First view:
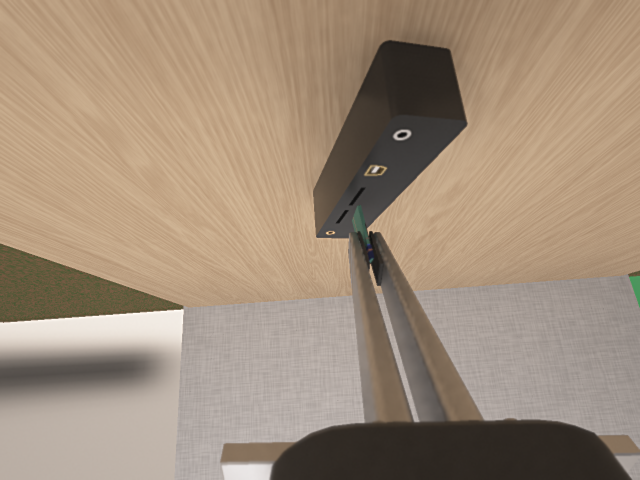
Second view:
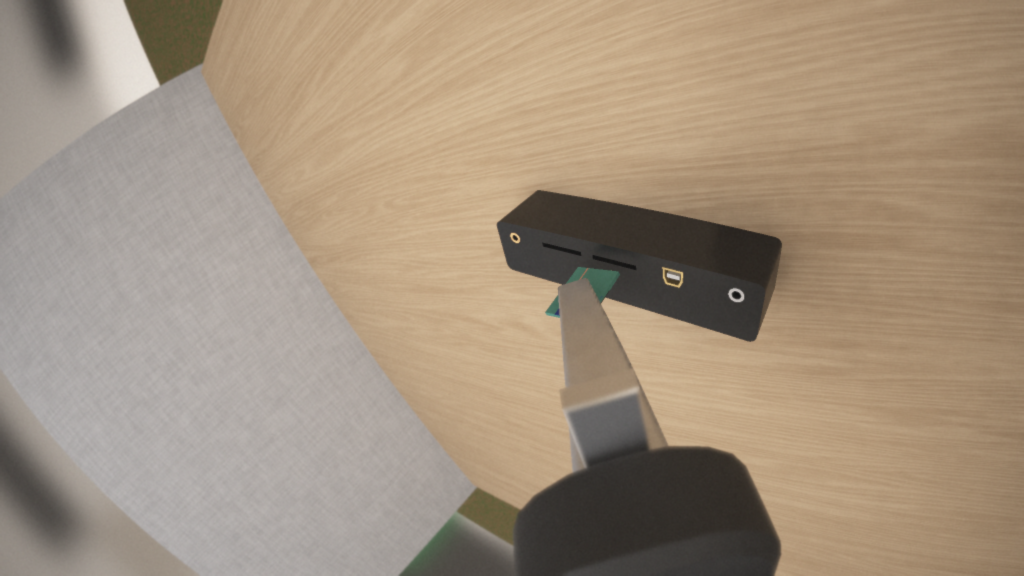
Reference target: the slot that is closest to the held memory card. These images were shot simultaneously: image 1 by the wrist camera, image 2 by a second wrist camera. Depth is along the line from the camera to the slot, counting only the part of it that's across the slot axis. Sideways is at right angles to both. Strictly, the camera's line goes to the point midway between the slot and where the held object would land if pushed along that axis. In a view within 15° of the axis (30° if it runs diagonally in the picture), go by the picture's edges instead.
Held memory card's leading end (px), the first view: (356, 212)
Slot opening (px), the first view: (356, 197)
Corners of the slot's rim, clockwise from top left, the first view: (361, 187), (365, 187), (352, 205), (348, 205)
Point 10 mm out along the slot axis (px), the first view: (358, 212)
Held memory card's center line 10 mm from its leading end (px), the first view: (360, 228)
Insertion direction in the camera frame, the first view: [-0.06, -0.95, 0.32]
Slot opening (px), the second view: (613, 262)
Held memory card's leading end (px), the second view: (598, 270)
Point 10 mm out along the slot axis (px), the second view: (604, 273)
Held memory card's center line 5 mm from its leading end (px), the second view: (593, 277)
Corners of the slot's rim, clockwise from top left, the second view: (592, 254), (636, 265), (636, 270), (592, 259)
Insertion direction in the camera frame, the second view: [0.60, -0.60, 0.54]
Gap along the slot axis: 0.009 m
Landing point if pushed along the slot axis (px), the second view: (606, 260)
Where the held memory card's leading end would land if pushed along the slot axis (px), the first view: (354, 199)

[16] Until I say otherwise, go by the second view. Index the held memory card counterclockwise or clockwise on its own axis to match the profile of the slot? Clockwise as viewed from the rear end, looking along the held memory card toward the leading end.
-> Clockwise

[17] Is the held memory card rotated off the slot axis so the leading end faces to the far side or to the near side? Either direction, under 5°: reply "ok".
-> Near side

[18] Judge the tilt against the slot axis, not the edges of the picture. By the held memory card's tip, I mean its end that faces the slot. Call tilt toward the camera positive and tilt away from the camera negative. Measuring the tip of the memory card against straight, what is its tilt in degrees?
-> +6°

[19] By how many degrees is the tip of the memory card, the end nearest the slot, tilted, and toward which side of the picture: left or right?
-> 5° to the left

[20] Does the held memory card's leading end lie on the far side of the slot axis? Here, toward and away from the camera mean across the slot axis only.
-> Yes

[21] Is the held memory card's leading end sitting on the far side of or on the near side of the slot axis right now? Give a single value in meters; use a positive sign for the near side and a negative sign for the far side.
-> -0.002
